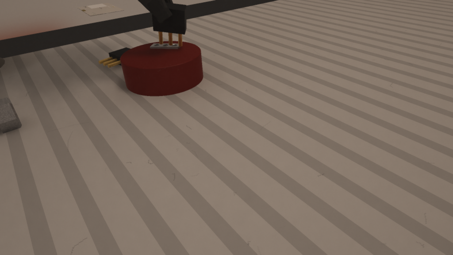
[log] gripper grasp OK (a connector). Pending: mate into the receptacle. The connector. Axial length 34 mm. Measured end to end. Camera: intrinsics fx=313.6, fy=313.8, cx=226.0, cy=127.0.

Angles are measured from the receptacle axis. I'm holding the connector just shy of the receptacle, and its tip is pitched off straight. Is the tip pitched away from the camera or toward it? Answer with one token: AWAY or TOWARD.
AWAY
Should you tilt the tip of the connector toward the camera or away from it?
toward
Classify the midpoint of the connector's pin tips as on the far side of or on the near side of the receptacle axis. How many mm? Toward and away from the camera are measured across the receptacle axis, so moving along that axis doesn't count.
Unclear from this view: probably between 13.0 mm to the near side and 1.0 mm to the near side. A closer look or another angle would help.
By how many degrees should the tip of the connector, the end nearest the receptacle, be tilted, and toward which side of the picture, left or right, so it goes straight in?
5° to the right
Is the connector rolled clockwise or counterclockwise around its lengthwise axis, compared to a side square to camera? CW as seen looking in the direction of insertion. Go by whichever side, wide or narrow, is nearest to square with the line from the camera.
Clockwise
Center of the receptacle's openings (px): (165, 44)
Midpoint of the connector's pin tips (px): (170, 44)
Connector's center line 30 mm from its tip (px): (169, 10)
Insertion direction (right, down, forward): [0.04, 0.84, 0.54]
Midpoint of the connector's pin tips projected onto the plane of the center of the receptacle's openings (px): (171, 46)
